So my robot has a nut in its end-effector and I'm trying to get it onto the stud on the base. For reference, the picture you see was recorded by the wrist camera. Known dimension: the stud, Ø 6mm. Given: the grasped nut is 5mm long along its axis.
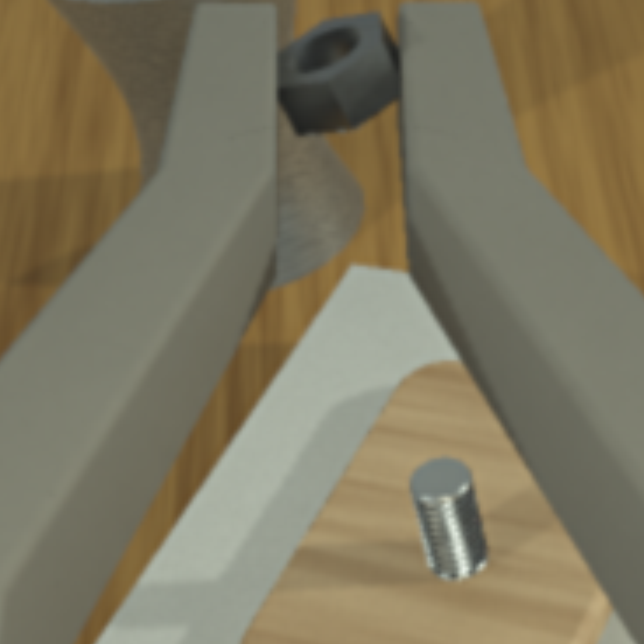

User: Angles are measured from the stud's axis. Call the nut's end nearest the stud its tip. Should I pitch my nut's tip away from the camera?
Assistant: Yes.
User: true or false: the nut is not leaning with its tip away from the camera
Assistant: true
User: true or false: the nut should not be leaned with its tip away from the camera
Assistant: false
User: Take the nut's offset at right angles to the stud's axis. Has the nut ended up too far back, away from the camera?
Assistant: No
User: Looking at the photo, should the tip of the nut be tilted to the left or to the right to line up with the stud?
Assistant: To the left.
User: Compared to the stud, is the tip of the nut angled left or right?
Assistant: Right.
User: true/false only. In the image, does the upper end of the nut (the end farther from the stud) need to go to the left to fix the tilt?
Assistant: false
